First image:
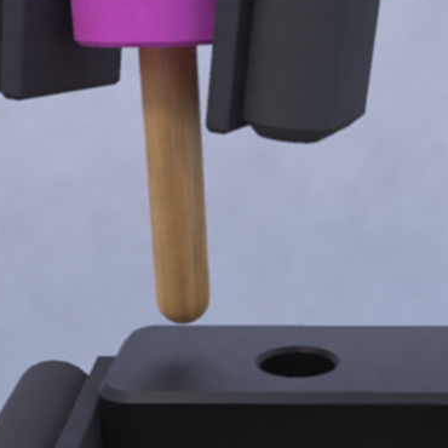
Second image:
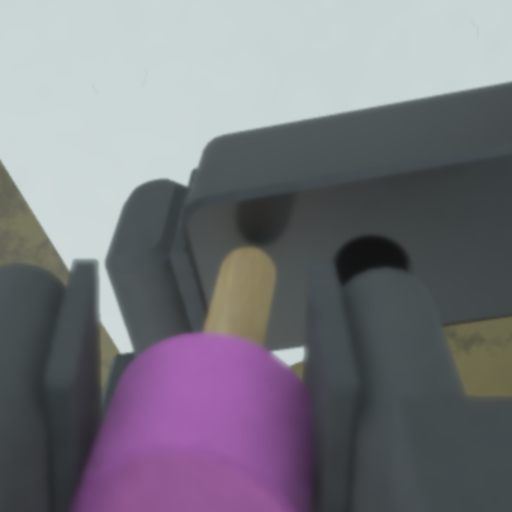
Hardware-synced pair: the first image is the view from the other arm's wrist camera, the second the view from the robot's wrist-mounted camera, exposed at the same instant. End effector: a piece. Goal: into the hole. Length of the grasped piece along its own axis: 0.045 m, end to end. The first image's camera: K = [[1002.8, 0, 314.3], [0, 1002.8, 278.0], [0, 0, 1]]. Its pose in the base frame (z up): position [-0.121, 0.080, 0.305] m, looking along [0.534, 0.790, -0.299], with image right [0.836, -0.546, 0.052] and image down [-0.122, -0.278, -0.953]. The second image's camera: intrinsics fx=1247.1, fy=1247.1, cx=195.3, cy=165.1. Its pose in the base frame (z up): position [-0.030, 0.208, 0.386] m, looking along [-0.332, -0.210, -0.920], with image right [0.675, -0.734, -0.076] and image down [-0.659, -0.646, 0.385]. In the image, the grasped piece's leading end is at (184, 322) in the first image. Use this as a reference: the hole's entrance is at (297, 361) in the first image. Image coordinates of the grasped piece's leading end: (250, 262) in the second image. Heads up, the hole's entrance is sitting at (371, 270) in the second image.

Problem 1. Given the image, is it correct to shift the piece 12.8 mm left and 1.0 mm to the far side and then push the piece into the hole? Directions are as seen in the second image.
No. That move goes the wrong way. Shift the piece 12.8 mm right and 1.0 mm to the far side. Then push it straight in.
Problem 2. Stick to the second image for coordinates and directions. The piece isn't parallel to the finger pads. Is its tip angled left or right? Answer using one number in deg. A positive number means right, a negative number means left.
8
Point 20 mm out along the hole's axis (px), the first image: (296, 167)
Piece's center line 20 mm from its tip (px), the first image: (172, 132)
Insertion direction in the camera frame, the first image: [0.00, 0.95, 0.30]
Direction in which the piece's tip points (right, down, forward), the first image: [0.02, 0.96, 0.29]
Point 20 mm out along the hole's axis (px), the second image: (372, 372)
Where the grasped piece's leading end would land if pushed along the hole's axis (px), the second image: (252, 251)
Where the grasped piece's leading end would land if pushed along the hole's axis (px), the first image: (185, 344)
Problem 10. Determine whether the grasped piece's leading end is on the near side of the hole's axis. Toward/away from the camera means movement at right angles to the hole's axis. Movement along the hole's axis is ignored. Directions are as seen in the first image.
No
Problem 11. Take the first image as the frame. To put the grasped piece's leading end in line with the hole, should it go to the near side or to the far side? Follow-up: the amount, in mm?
5.6 mm to the near side
